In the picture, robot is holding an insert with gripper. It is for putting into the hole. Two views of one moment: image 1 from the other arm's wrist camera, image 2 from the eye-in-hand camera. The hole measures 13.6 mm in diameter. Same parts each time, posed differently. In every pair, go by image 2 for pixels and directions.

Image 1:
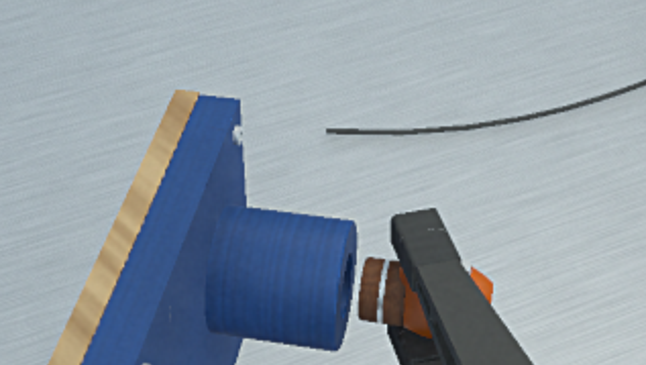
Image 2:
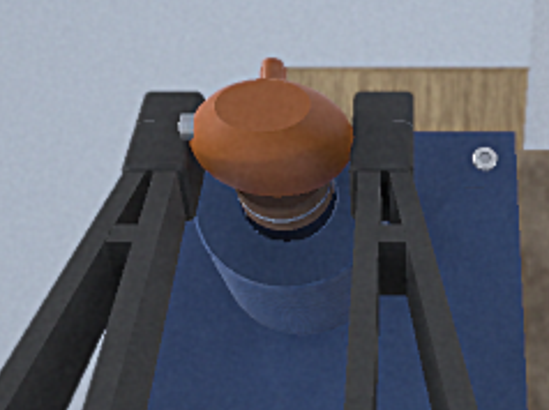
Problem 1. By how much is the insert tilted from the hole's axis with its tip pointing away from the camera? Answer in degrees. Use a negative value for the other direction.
0
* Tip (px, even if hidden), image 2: (286,186)

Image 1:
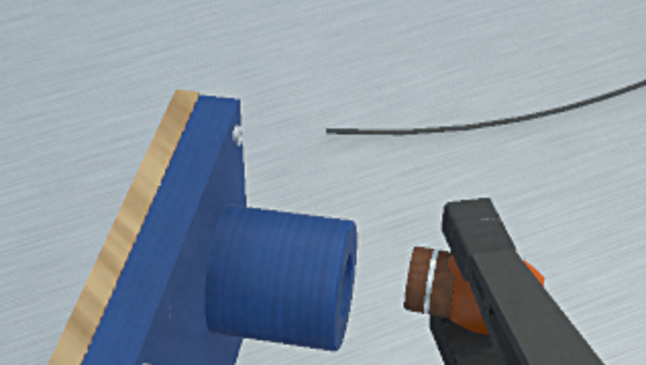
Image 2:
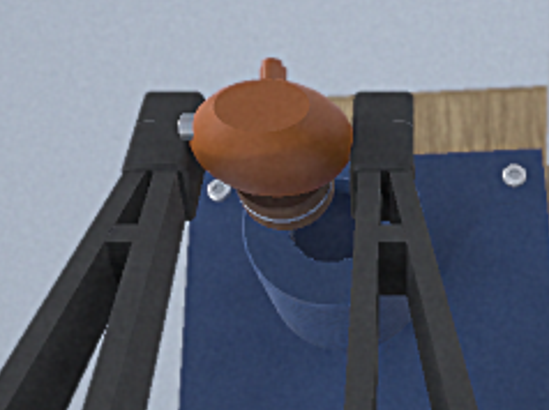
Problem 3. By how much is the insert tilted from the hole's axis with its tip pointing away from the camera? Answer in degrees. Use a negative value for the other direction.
2
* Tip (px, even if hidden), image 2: (287,186)

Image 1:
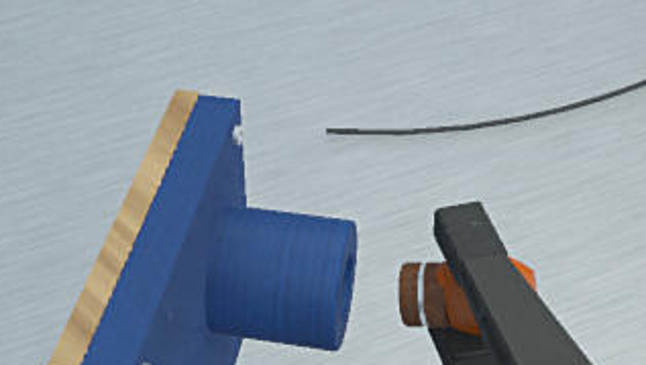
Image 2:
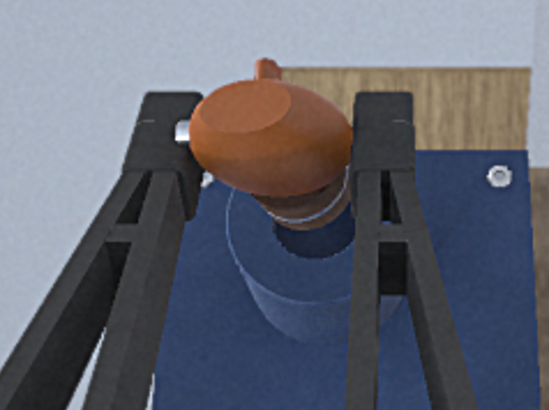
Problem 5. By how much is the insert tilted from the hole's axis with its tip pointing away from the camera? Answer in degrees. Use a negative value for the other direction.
-3
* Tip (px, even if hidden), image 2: (309,186)

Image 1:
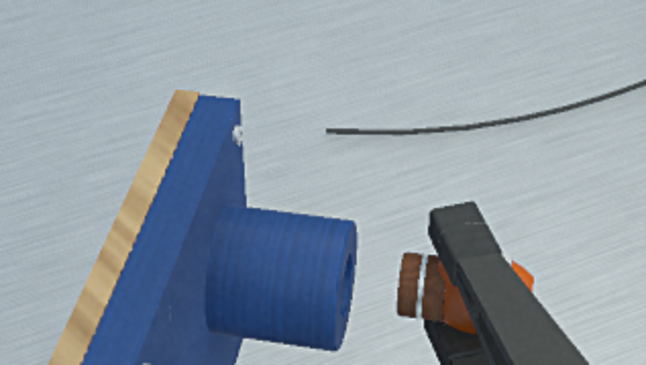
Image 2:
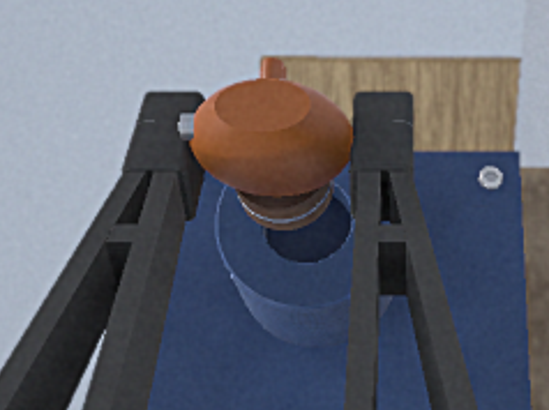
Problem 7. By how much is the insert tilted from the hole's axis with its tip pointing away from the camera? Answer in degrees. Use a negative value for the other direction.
-1
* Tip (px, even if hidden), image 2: (286,186)

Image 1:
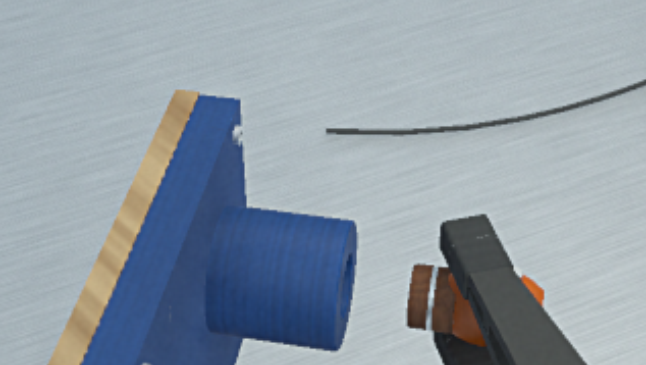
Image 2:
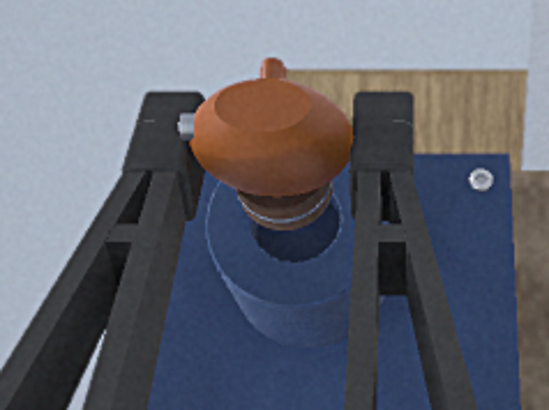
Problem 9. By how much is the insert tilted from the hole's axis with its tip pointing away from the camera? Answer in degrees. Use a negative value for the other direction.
0
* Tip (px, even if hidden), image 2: (286,186)
